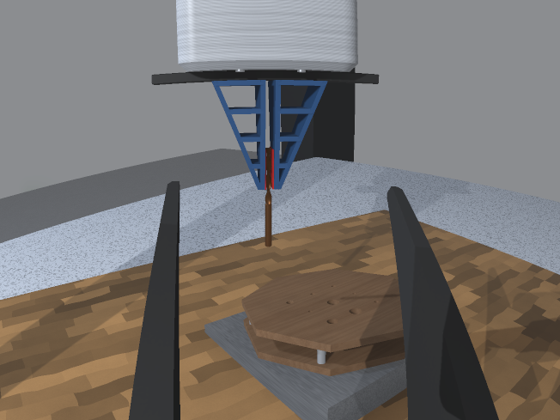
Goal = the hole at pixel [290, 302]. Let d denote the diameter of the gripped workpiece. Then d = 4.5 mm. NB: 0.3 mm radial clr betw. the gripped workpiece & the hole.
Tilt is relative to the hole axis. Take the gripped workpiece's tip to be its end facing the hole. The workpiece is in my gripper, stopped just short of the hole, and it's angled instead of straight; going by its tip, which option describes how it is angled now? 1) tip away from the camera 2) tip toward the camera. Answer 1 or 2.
1
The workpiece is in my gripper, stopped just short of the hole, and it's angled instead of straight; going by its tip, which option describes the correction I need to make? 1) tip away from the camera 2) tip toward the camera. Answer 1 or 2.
2
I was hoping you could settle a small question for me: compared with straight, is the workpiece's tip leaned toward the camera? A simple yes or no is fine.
No
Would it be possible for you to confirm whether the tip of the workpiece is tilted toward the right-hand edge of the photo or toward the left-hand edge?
It is tilted toward the left-hand edge.
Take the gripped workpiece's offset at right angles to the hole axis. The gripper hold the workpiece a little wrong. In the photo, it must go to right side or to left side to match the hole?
Right side
